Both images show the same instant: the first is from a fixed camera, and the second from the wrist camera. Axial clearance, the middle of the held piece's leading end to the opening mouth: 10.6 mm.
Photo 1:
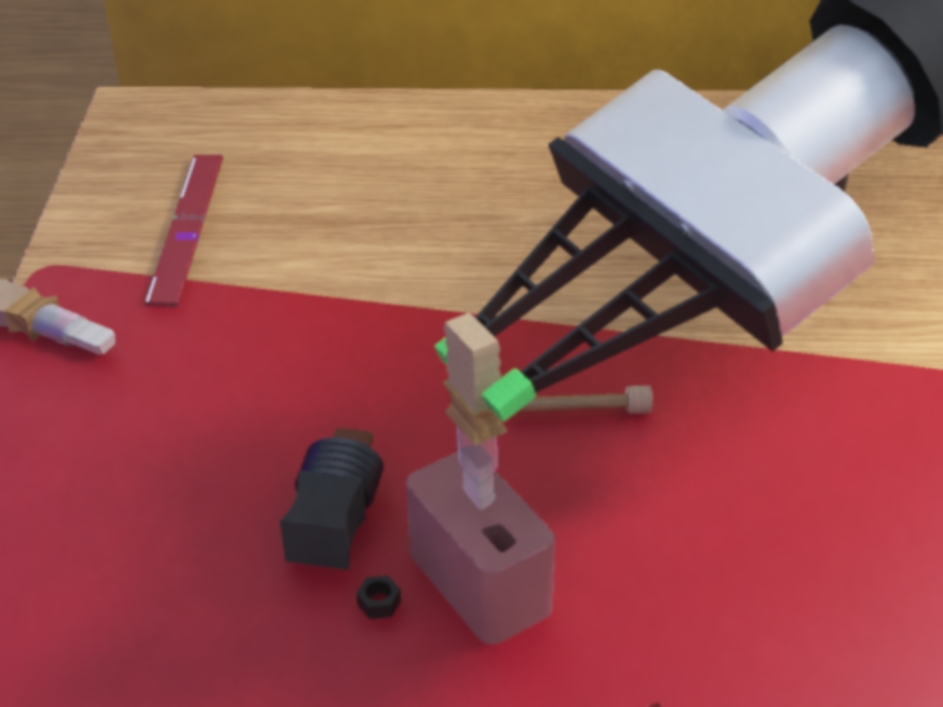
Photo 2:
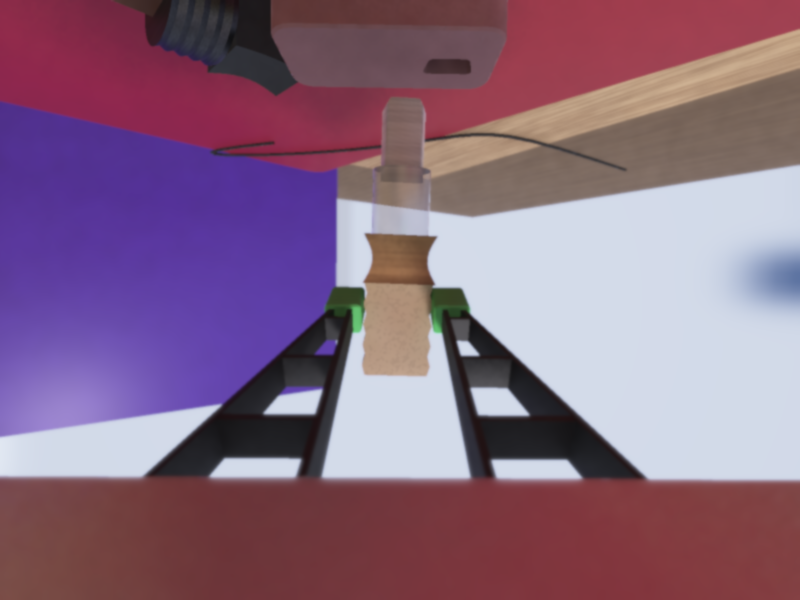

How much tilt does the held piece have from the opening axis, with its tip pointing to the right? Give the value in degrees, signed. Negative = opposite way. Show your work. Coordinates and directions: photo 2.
Tip at (405, 101)
50 mm back along its center line: (399, 261)
If it were straight, that would be at (402, 261)
The difference has a component of 3.8 px to the left
At about 3.11 px/mm, that's 3.8 / 3.11 = 1.2 mm
Its rear end leans asin(1.2 / 50) = 1° that way, so its tip points to the right
=> 1
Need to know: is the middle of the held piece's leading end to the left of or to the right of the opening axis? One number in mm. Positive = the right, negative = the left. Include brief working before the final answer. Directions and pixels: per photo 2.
Tip at (405, 101), opening at (448, 66)
Gap along the axis ≈ 10.6 mm
Pushed straight in, it lands at (405, 66)
Its miss has a component of 42.6 px to the left
Scale that way ≈ 3.21 px/mm
Offset = 42.6 / 3.21 = 13.3 mm
=> -13.3
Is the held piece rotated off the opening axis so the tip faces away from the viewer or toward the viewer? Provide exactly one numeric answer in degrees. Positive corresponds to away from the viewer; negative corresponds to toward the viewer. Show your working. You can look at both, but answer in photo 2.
If it were straight, the held piece would be seen about 67° from end-on
It's seen about 68° from end-on
Its rear end leans 68 - 67 = 1° away from the viewer, so its tip points toward the viewer
=> -1
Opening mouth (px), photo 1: (499, 537)
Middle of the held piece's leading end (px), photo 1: (480, 498)
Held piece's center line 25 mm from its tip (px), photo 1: (477, 453)
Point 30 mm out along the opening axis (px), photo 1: (499, 484)
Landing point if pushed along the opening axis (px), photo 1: (480, 517)
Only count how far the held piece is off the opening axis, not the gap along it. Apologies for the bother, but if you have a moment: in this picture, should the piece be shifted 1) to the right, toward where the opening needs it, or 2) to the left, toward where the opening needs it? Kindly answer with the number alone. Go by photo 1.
1
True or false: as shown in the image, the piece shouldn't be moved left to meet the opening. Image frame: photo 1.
True
